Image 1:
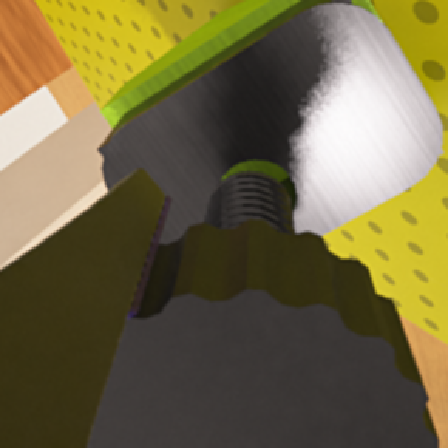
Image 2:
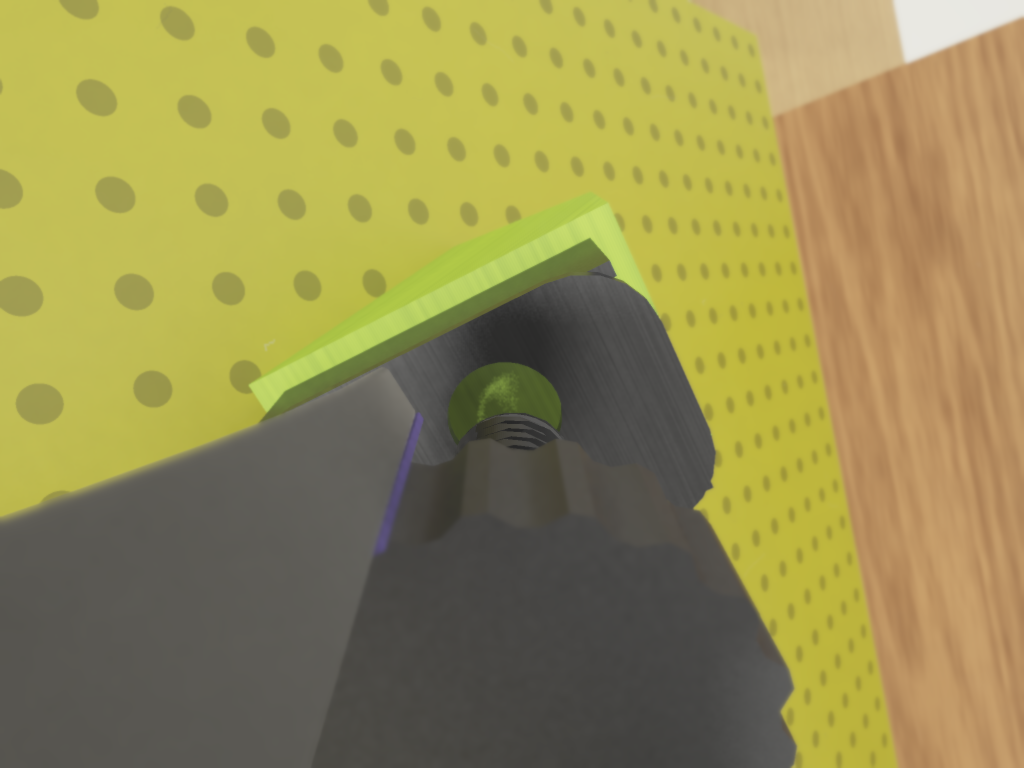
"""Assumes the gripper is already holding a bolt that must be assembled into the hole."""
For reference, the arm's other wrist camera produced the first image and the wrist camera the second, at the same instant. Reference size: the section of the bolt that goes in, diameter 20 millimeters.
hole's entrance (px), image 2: [504, 417]
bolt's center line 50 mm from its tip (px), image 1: [243, 392]
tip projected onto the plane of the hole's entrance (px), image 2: [510, 437]
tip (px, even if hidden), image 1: [250, 207]
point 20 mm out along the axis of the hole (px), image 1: [256, 242]
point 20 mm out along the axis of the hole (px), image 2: [506, 465]
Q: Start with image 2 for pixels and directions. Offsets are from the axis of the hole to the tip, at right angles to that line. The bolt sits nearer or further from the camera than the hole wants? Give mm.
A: Further, 3.9 mm.
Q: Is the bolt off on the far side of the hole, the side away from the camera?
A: Yes
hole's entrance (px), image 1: [257, 197]
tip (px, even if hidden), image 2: [512, 466]
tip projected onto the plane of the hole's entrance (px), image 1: [251, 183]
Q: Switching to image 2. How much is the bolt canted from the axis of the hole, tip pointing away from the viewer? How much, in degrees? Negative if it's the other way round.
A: 0.4
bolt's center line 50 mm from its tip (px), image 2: [520, 681]
